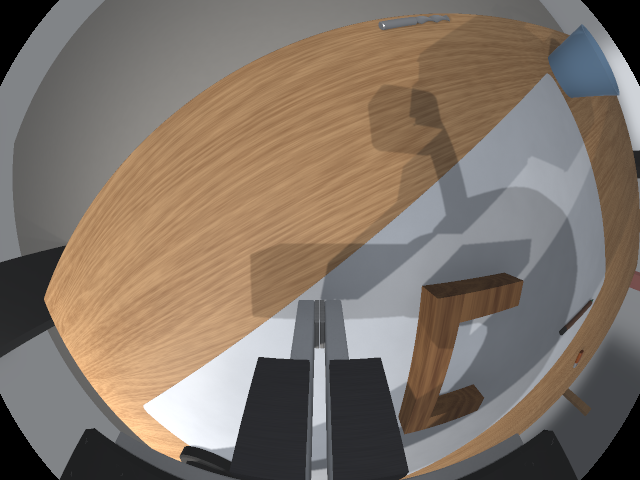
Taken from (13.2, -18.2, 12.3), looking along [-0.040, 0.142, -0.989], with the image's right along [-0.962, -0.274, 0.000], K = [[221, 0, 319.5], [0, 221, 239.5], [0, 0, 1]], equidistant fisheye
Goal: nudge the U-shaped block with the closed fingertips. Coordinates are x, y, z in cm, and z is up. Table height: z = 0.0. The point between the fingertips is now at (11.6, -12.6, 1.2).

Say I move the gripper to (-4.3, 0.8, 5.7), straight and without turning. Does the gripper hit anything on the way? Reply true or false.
false
